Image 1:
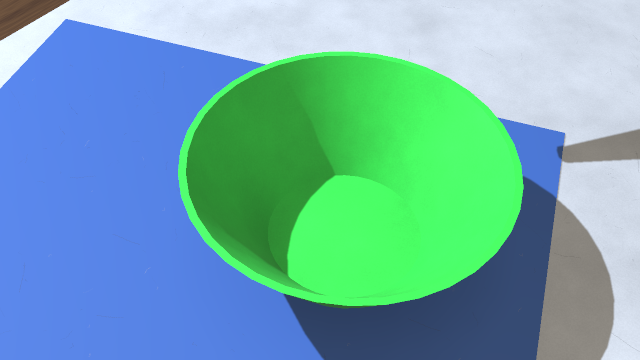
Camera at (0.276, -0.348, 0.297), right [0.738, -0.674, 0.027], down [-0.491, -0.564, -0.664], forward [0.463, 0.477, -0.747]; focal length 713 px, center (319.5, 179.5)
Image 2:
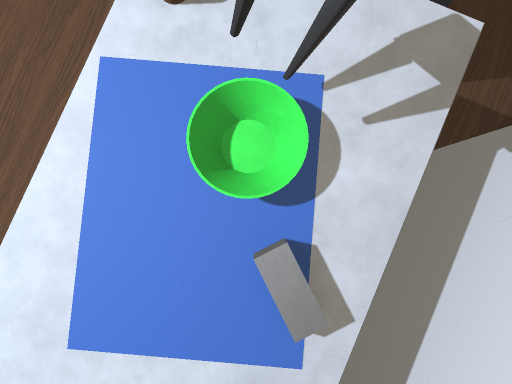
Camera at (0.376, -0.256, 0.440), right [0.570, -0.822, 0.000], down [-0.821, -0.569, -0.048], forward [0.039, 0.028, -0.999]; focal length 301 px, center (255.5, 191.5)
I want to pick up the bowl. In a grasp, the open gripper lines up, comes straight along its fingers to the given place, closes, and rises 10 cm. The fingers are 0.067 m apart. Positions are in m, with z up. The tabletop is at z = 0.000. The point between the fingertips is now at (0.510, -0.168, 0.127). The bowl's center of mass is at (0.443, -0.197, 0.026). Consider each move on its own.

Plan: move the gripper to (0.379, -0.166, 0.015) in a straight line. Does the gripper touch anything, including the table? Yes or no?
Yes

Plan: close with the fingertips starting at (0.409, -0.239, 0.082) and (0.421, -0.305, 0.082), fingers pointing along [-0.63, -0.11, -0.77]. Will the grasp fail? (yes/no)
yes
